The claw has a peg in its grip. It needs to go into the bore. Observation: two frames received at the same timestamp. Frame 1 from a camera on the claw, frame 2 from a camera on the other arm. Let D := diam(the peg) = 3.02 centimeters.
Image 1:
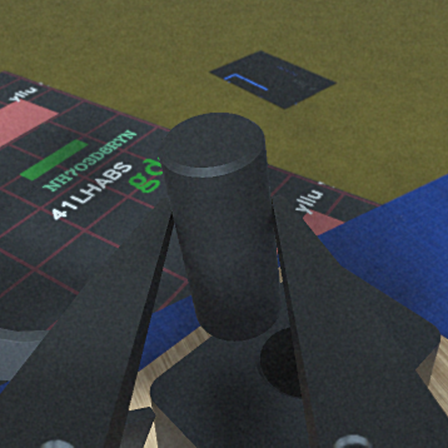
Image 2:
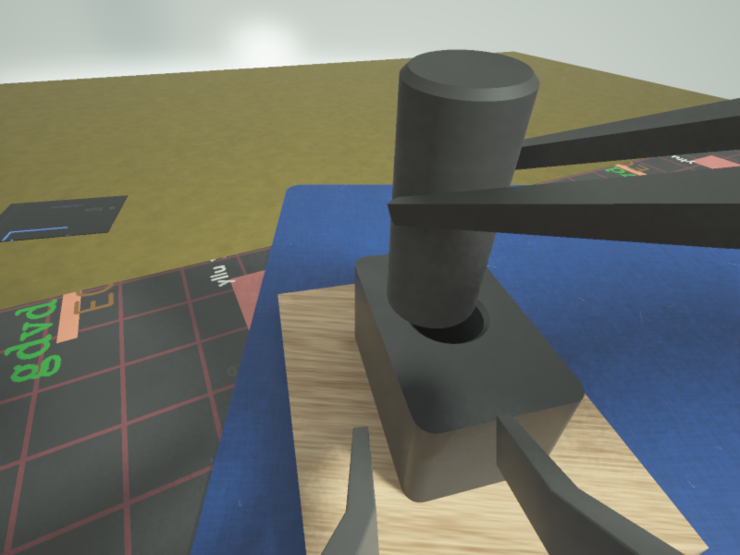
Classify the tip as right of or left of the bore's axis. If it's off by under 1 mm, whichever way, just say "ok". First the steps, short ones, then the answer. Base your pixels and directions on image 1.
Tip at [239, 307], bore at [302, 356]
Gap along the axis ≈ 25.2 mm
Pushed straight in, it lands at [239, 354]
Its miss has a component of 62.6 px left
Scale that way ≈ 2.71 px/mm
Offset = 62.6 / 2.71 = 23.1 mm
=> Left
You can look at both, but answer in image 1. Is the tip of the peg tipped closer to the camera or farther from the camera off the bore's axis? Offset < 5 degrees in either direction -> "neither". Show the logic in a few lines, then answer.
If it were straight, the peg would be seen about 42° from end-on
It's seen about 40° from end-on
Its rear end leans 42 - 40 = 2° closer to the camera, so its tip points farther from the camera
=> neither
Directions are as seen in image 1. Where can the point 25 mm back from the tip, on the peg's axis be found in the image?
[230, 257]
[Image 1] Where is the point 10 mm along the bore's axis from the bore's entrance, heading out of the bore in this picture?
[303, 338]
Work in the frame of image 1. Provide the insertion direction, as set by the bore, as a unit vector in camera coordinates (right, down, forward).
[0.01, 0.83, 0.55]
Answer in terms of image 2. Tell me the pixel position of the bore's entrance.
[446, 313]
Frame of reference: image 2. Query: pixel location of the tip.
[430, 297]
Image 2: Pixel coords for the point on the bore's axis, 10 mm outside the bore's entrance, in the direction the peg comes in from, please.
[450, 294]
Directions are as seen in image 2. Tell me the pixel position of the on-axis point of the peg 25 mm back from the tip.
[440, 239]
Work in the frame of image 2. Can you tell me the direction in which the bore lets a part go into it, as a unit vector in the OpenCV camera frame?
[-0.03, 0.79, 0.61]
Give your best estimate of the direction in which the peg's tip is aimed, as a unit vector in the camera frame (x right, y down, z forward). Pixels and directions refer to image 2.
[-0.01, 0.72, 0.69]
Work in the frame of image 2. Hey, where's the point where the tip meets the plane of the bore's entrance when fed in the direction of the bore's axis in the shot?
[422, 347]
